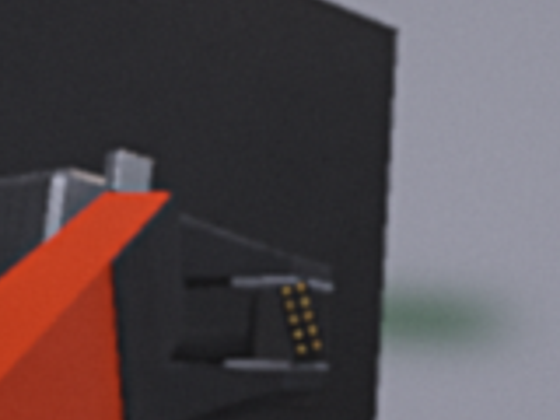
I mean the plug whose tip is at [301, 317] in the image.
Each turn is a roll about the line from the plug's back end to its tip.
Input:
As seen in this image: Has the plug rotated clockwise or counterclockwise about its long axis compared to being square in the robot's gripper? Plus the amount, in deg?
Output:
19 deg counterclockwise
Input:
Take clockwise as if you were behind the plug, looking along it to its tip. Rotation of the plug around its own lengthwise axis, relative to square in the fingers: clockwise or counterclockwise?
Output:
Clockwise
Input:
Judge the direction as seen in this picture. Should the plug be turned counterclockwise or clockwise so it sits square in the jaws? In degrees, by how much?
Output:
19 deg clockwise
